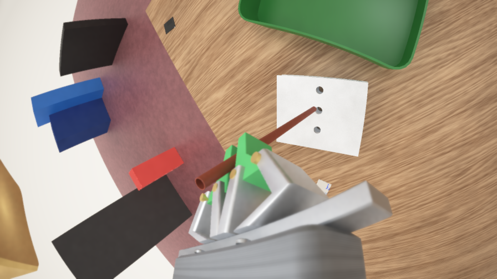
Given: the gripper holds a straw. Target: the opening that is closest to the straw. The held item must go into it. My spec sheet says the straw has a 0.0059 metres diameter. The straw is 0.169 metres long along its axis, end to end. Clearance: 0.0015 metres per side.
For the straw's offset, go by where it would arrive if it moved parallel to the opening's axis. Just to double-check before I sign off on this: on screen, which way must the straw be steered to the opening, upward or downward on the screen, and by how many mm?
Downward, 3.5 mm
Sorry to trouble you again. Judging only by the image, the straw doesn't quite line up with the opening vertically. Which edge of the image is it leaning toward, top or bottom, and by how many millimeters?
Top, 3.5 mm
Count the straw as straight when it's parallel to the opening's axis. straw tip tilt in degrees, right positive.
3
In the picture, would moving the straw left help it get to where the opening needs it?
No
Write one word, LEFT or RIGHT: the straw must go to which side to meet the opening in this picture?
RIGHT
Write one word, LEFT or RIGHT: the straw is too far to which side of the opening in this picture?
LEFT
